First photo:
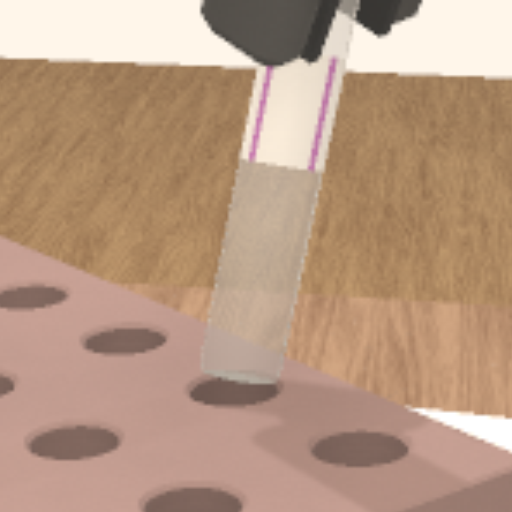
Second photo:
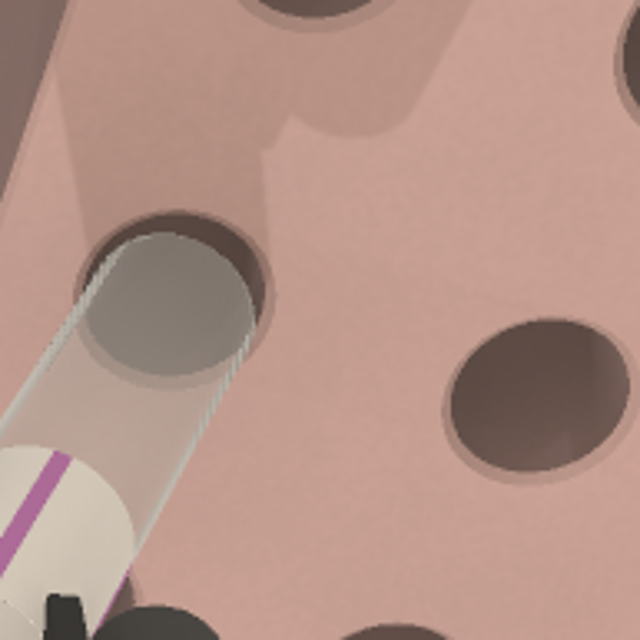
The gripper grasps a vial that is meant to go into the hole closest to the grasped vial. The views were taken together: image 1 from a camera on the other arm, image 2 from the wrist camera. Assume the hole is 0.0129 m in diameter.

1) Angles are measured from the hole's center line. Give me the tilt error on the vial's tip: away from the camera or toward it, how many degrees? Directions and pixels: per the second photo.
Away from the camera, 4°
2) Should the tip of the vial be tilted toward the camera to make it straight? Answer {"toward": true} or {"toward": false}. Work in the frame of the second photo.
{"toward": true}
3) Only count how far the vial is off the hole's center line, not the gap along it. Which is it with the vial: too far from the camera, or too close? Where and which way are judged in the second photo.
Too close to the camera, 0.8 mm.
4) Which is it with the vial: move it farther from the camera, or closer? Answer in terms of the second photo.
Move it farther from the camera, 0.8 mm.
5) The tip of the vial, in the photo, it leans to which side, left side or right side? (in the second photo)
right
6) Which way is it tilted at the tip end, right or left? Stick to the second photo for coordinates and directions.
right
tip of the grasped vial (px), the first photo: x=238, y=377
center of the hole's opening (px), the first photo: x=233, y=387
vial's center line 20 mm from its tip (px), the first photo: x=266, y=236
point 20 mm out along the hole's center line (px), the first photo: x=233, y=253
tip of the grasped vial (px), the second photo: x=176, y=305
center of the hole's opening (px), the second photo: x=174, y=302
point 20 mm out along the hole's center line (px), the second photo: x=188, y=460
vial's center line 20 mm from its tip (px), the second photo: x=90, y=450
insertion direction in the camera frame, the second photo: [0.01, -0.67, 0.74]
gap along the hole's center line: 1.9 mm
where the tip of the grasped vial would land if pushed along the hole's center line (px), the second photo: x=175, y=291
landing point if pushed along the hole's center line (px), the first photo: x=238, y=389
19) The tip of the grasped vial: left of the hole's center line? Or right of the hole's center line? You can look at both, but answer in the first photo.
right
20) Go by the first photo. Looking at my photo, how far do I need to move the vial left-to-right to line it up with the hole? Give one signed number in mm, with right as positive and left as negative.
-0.6 mm
